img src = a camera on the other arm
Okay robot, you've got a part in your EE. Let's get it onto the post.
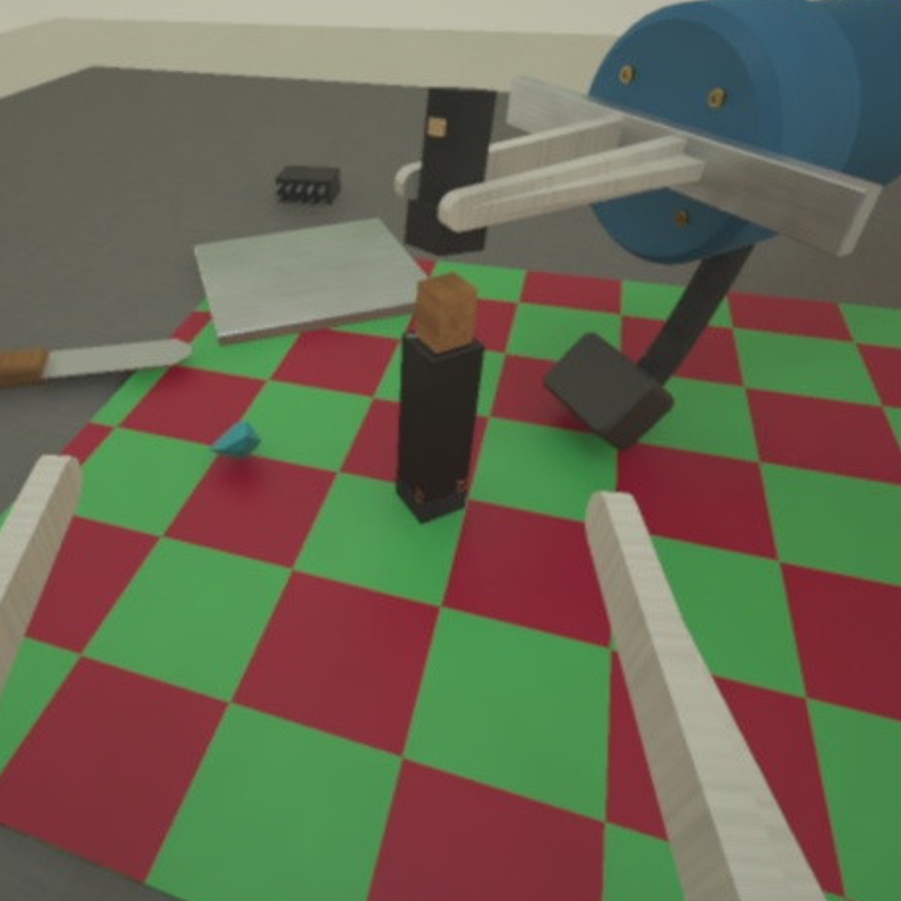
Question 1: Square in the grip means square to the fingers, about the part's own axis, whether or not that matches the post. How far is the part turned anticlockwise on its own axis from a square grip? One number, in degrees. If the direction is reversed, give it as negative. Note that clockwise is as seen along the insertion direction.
6
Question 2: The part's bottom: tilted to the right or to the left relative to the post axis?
Left
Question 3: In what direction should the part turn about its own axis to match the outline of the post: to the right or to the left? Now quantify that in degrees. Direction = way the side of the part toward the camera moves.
Left, 6°
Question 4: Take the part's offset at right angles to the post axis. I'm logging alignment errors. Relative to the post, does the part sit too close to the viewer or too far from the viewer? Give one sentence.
It sits too far from the viewer.
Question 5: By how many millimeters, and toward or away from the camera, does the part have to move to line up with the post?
3 mm toward the camera.
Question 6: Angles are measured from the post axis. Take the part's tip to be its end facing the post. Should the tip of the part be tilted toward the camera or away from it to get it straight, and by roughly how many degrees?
Away from the camera, 11°
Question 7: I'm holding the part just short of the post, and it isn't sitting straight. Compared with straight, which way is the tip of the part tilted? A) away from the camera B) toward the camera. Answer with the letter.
B
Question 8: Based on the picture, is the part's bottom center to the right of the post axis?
No
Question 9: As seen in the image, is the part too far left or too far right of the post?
Too far left
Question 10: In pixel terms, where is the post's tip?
[447, 285]
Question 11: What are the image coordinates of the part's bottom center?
[443, 246]
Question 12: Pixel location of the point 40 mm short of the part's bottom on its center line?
[461, 94]
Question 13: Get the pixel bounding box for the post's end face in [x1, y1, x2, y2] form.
[417, 271, 477, 299]
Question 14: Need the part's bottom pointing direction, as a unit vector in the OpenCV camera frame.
[-0.03, 0.87, 0.49]
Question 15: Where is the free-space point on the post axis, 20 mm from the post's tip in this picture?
[452, 220]
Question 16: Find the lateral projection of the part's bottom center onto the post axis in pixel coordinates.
[449, 251]
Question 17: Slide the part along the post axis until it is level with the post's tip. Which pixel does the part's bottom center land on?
[441, 280]
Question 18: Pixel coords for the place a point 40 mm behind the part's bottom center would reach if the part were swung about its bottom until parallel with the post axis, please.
[454, 99]
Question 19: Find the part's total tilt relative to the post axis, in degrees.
11°
